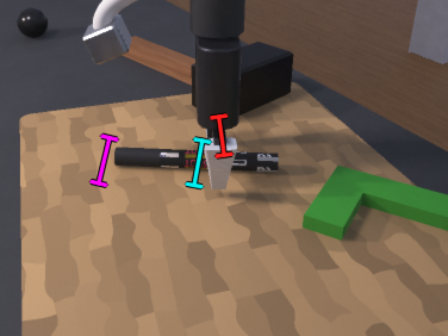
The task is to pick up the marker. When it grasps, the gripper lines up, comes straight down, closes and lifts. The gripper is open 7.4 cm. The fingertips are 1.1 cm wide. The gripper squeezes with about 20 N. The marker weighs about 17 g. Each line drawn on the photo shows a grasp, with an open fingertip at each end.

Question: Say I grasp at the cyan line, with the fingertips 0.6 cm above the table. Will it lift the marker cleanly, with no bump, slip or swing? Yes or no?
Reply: Yes
